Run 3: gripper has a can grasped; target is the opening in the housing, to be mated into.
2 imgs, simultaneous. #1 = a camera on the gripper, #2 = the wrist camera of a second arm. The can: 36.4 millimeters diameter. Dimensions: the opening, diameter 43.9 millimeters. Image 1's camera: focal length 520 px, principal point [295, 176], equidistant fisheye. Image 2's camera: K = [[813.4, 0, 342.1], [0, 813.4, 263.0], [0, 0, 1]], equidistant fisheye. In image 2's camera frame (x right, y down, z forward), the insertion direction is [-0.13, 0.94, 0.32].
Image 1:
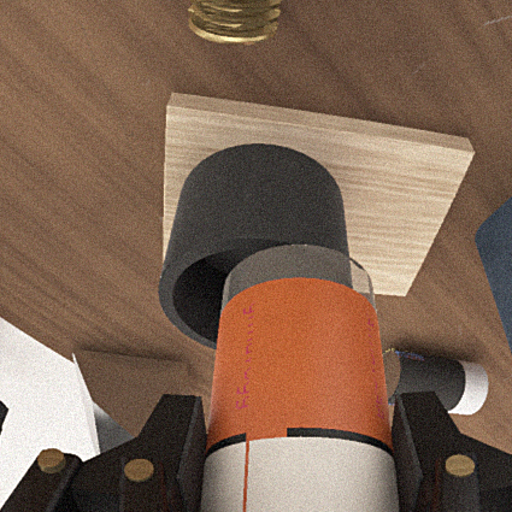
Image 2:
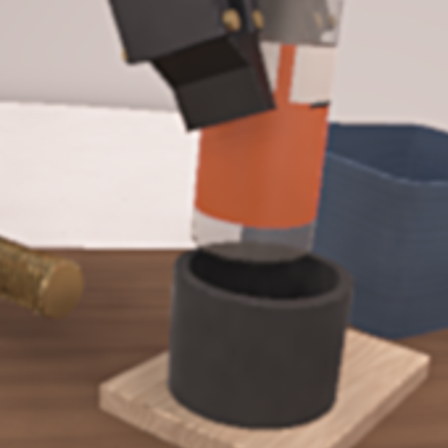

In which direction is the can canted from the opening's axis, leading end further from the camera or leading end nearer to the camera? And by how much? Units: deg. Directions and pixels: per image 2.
0°

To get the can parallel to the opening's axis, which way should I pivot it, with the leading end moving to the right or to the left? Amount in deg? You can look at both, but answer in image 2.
0°

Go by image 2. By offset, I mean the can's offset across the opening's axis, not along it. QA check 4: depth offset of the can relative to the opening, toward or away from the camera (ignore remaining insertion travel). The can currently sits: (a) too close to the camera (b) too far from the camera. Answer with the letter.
b

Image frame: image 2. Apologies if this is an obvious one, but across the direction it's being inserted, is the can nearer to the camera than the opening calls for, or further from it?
further
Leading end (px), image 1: [298, 290]
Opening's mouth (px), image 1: [255, 306]
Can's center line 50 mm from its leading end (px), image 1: [299, 487]
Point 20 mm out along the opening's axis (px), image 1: [251, 371]
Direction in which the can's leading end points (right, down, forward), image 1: [0.00, -0.62, 0.79]
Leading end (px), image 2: [250, 245]
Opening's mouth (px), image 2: [264, 270]
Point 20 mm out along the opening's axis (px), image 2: [271, 202]
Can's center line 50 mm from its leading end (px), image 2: [268, 79]
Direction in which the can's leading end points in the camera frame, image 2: [-0.13, 0.94, 0.33]
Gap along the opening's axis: 0.0022 m
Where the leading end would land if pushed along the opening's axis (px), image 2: [249, 252]
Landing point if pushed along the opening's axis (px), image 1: [298, 283]

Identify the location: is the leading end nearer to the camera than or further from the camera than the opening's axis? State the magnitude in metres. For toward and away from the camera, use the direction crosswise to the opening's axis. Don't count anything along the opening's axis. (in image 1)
Nearer, 0.0099 m

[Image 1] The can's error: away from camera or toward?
Toward the camera.
